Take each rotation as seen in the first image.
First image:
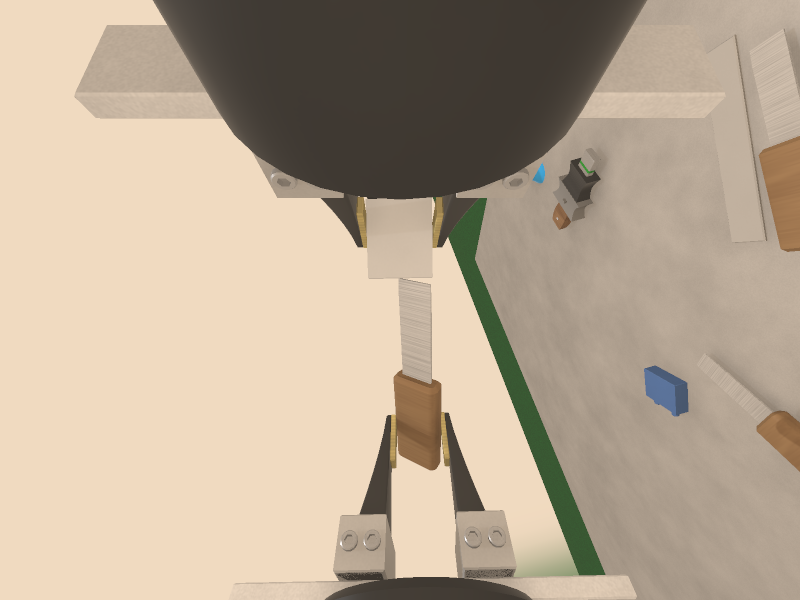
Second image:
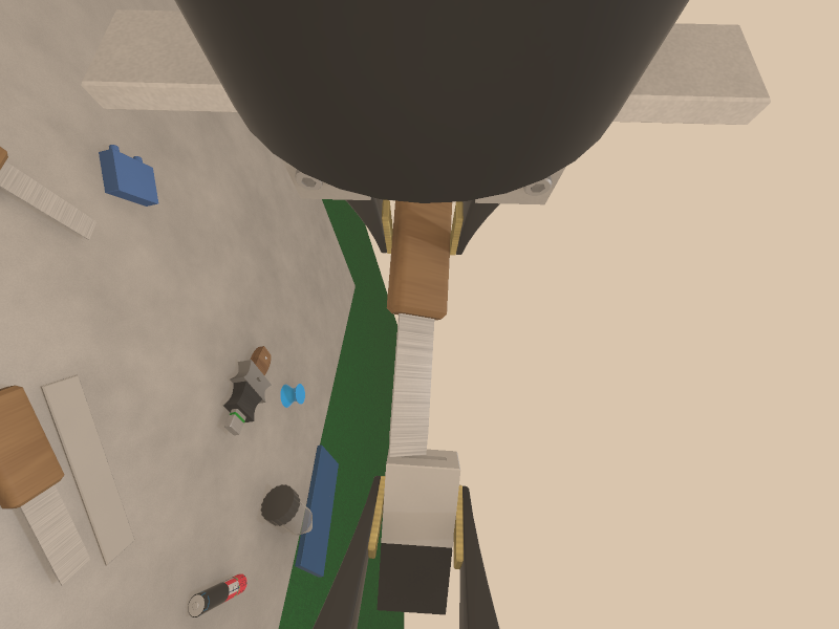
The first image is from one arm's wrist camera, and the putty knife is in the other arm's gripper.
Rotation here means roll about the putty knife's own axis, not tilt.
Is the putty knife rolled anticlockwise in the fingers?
no
